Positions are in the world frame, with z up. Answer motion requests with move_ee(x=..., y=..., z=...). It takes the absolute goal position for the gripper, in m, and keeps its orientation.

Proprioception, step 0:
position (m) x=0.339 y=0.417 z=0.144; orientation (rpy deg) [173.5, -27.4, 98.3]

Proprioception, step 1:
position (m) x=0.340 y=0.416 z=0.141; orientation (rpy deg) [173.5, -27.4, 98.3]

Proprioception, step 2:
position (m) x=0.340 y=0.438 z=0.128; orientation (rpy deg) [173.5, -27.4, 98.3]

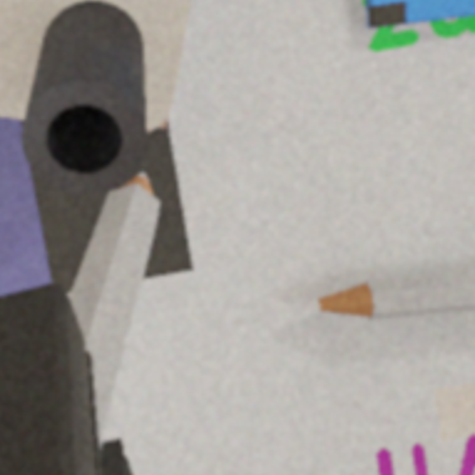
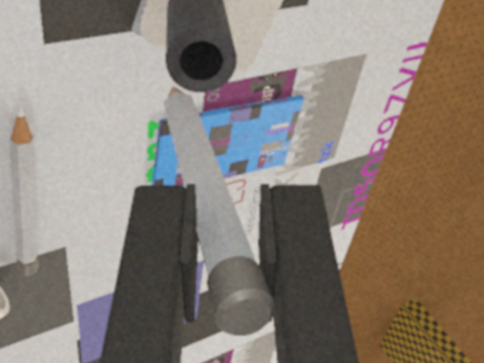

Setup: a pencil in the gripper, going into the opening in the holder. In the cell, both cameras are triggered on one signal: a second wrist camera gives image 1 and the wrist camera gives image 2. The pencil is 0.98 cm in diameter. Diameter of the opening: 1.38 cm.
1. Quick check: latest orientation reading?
[173.5, -27.4, 98.3]
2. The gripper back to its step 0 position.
move_ee(x=0.339, y=0.417, z=0.144)
